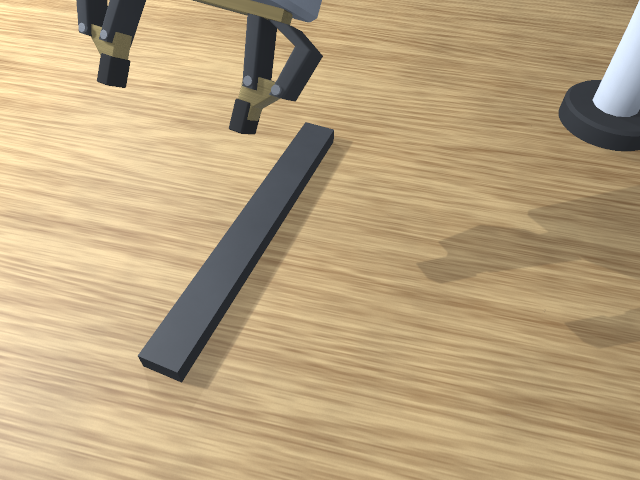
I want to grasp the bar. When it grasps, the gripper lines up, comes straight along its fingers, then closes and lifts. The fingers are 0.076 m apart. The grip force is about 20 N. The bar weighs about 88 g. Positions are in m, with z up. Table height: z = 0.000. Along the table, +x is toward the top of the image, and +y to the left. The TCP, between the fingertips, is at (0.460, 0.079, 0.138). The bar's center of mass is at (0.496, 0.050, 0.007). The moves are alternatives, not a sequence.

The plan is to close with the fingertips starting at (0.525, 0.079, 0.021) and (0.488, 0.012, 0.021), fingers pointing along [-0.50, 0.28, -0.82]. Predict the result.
The fingers miss it, and close on air.

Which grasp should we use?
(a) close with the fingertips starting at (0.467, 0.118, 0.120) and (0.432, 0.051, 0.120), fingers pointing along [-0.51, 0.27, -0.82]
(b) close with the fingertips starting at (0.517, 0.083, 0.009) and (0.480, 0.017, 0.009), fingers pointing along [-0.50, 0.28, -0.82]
(b)

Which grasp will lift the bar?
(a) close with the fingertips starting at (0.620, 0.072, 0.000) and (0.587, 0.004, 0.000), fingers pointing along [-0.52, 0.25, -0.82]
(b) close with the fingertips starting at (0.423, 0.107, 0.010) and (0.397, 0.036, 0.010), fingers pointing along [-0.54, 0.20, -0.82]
(b)
